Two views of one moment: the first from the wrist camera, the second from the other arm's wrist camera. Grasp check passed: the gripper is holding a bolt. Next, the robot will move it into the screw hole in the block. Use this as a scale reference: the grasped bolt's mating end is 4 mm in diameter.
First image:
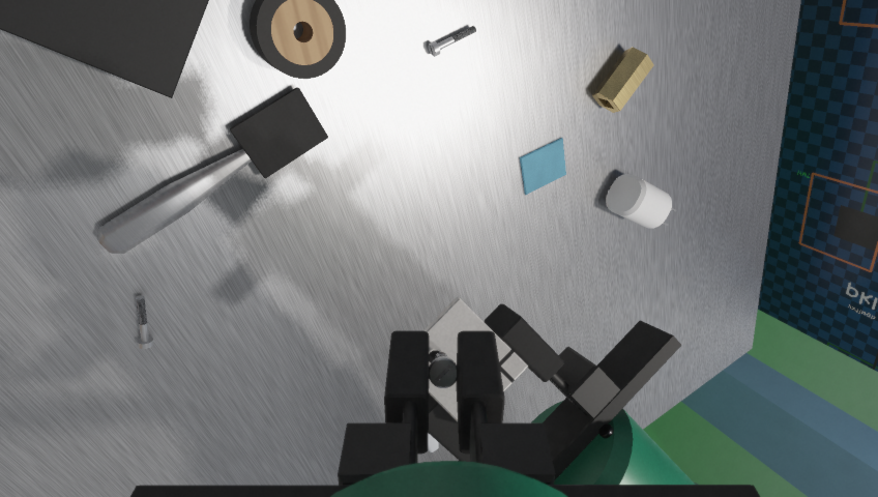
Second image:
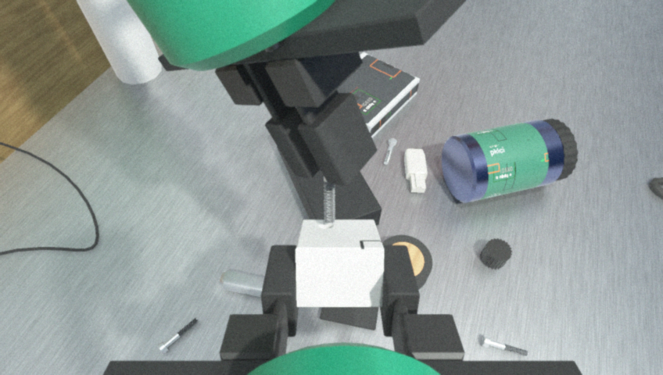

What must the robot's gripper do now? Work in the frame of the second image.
Move the bolt 1.4 mm left and 1.3 mm away from the camera. Then push it straight in.
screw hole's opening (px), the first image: (435, 357)
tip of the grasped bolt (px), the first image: (441, 358)
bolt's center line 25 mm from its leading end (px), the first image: (443, 370)
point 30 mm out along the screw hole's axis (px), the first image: (435, 373)
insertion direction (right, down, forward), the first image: [-0.01, 0.08, 1.00]
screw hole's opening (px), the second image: (325, 225)
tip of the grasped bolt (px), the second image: (329, 222)
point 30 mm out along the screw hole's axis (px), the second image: (325, 144)
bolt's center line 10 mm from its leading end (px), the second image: (329, 195)
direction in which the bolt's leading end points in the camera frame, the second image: [0.00, 0.98, 0.22]
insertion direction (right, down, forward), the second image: [0.00, 0.98, 0.22]
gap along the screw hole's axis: 1.7 mm
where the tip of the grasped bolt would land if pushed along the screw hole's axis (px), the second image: (329, 227)
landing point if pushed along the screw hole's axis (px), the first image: (441, 357)

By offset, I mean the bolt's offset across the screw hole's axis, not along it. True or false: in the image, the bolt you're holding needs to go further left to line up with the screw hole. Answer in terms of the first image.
True

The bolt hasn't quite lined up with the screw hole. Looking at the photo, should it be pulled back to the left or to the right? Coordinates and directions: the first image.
It should be pulled back to the left.
